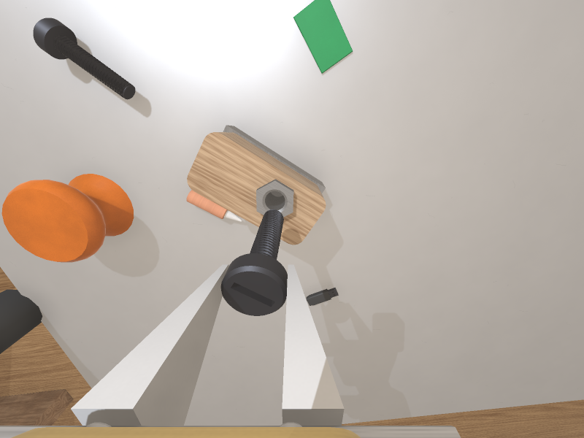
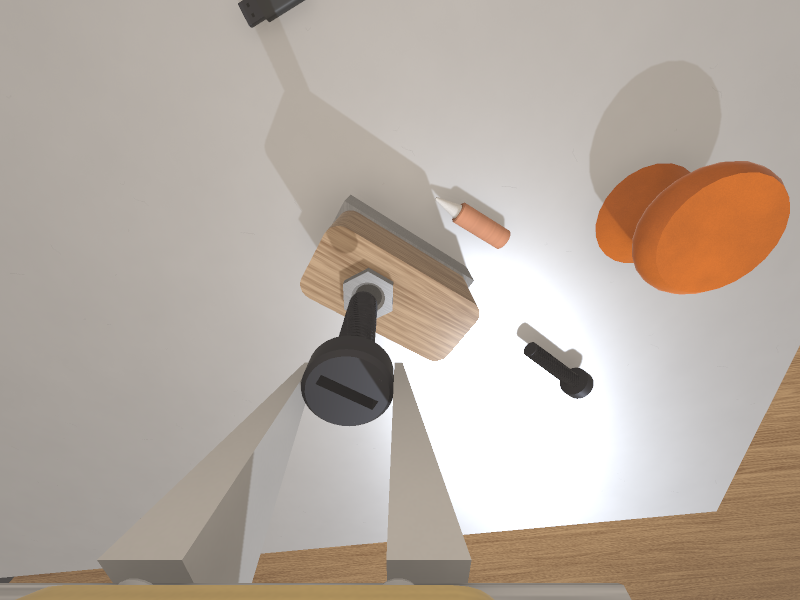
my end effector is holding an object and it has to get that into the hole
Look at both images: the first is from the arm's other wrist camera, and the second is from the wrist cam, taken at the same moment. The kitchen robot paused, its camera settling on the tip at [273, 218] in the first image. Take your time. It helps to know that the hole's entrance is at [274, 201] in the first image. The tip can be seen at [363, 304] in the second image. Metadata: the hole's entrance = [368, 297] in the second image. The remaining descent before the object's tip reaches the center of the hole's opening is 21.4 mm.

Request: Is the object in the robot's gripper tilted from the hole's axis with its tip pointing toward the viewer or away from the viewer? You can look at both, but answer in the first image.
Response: toward
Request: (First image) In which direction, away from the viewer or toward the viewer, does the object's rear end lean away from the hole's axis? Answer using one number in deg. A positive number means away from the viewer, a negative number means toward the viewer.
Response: 6
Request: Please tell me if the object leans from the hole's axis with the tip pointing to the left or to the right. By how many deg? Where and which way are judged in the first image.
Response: right, 1 degree
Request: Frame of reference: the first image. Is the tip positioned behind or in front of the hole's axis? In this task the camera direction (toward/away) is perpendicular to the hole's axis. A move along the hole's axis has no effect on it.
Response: behind
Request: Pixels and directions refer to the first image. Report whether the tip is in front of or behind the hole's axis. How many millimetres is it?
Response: behind, 6.4 mm
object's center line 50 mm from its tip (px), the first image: [262, 258]
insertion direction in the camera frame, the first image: [0.00, -0.36, 0.93]
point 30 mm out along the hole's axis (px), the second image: [363, 322]
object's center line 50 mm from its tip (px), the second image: [355, 349]
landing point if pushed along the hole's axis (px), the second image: [367, 288]
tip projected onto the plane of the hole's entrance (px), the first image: [275, 209]
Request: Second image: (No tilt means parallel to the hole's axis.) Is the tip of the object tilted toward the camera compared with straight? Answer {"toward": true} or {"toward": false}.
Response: {"toward": false}
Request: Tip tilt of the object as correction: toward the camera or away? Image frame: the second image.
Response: As correction, the tip should be tilted 6° toward the camera.
